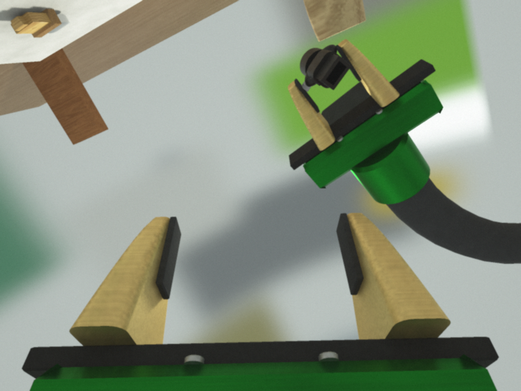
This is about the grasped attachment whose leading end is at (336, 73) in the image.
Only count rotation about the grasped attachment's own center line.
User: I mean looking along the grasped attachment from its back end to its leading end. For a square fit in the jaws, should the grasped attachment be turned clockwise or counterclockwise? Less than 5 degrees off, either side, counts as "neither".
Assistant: Counterclockwise

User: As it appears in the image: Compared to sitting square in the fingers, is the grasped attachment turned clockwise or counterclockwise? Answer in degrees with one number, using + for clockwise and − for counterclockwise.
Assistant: -16
